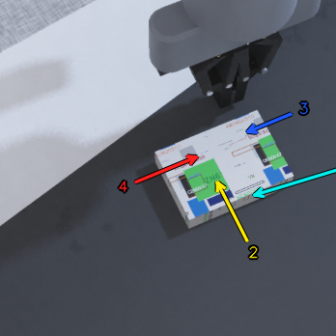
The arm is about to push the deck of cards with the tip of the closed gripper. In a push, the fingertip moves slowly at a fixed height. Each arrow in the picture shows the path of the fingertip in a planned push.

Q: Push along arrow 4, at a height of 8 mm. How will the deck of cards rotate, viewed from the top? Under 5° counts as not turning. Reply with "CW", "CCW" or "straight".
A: CW
